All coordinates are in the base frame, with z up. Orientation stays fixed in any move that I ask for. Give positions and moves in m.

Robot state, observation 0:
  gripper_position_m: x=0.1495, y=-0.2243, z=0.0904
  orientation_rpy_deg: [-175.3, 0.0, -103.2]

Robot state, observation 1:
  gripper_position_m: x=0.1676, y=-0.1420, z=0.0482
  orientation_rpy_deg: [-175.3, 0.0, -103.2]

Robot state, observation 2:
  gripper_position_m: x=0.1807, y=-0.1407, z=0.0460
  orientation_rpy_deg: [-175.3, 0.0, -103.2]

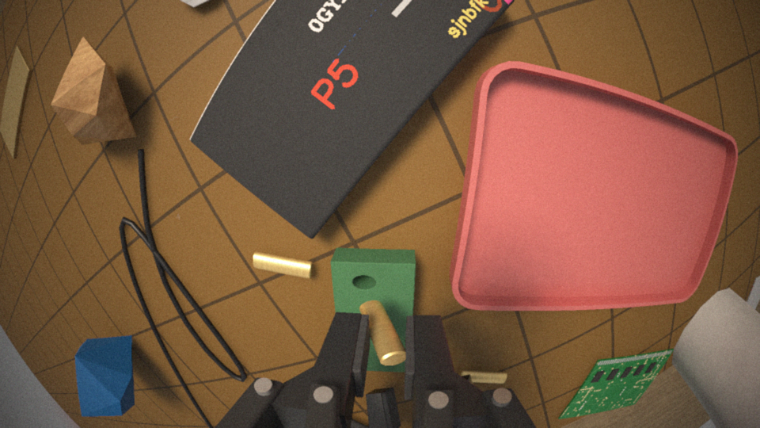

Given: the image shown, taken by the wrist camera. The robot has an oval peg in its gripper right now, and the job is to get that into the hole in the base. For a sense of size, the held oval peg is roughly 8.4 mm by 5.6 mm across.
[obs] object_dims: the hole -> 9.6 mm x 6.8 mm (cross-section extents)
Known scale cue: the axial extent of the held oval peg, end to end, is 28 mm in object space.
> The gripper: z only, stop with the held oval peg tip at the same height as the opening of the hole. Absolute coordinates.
x=0.1807, y=-0.1407, z=0.0306

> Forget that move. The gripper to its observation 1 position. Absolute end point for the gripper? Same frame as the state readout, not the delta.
x=0.1676, y=-0.1420, z=0.0482

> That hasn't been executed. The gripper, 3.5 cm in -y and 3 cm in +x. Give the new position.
x=0.2107, y=-0.1757, z=0.0460
